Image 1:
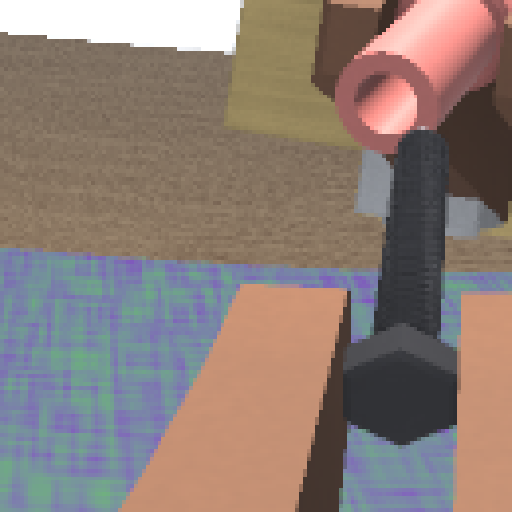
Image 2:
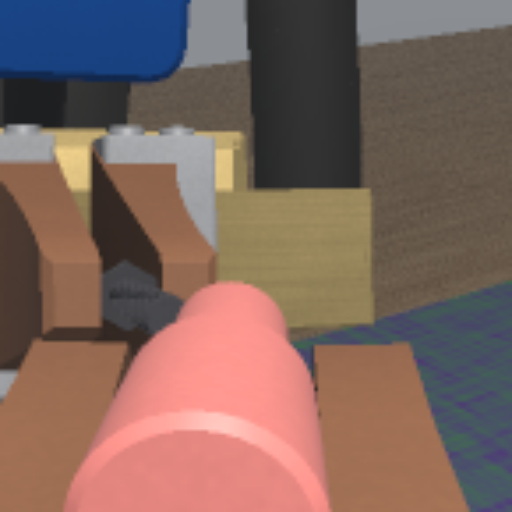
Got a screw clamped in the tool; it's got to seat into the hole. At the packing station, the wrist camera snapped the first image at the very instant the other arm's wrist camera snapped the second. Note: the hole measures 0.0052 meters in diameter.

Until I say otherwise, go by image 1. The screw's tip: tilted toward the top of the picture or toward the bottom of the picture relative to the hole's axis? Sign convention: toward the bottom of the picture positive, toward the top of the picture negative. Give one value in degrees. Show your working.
Tip at (422, 150)
20 mm back along its center line: (407, 315)
If it were straight, that would be at (323, 274)
The difference has a component of 35.1 px toward the bottom of the picture
At about 14.57 px/mm, that's 35.1 / 14.57 = 2.4 mm
Its tail end leans asin(2.4 / 20) = 7° that way, so its tip points toward the top of the picture
=> -7
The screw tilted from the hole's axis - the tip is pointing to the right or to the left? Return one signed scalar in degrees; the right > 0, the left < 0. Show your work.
Tip at (422, 150)
20 mm back along its center line: (407, 315)
If it were straight, that would be at (323, 274)
The difference has a component of 80.5 px to the right
At about 16.2 px/mm, that's 80.5 / 16.2 = 5.0 mm
Its tail end leans asin(5.0 / 20) = 14° that way, so its tip points to the left
=> -14
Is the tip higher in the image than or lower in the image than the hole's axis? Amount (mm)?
Lower, 0.4 mm
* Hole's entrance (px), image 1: (386, 103)
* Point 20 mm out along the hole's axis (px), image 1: (288, 206)
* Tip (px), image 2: (169, 319)
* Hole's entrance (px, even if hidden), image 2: (230, 337)
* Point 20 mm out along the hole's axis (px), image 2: (238, 290)
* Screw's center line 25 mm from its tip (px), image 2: (128, 297)
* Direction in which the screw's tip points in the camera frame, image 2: [0.25, -0.20, -0.95]
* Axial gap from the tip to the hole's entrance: 7.5 mm
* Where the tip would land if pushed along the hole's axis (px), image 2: (160, 339)
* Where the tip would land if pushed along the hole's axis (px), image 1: (450, 115)
